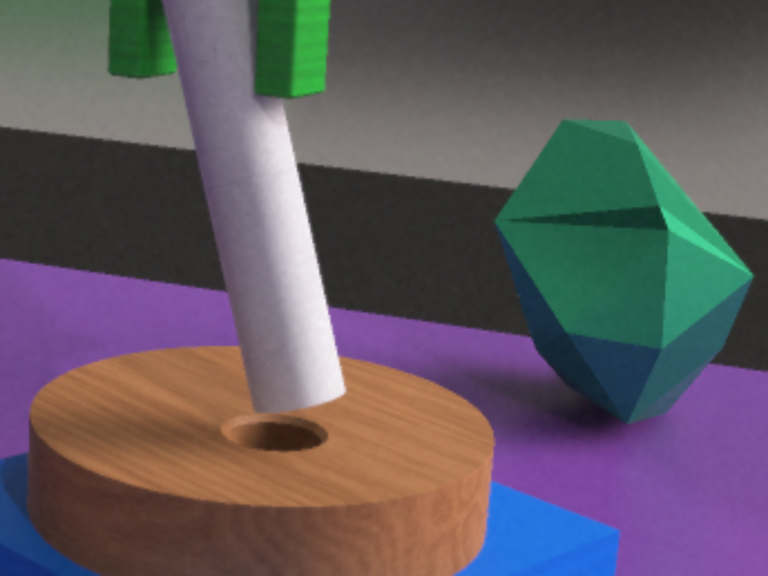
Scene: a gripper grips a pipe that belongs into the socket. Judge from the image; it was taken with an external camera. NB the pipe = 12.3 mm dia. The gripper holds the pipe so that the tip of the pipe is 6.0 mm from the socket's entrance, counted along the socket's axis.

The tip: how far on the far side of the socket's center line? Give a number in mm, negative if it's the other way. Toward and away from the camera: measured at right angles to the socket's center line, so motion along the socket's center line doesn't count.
-3.6
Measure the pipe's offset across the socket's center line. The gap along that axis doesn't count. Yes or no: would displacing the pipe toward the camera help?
No
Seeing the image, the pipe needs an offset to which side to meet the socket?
The left
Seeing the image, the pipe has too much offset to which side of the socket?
The right
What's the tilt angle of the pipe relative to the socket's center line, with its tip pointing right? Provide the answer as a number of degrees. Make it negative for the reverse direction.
16
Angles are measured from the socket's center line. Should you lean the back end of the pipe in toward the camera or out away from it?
toward
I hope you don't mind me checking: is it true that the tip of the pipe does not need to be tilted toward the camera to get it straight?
Yes
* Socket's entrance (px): (274, 432)
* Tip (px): (299, 400)
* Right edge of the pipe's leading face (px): (345, 390)
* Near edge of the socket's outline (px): (273, 448)
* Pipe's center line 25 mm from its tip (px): (258, 215)
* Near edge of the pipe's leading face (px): (297, 409)
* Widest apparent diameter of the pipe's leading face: 93 px
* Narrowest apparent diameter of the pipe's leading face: 17 px
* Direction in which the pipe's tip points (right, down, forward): [0.22, 0.97, 0.09]
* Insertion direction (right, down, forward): [-0.04, 0.97, 0.25]
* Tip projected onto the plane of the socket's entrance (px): (296, 443)
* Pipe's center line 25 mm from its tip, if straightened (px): (311, 216)
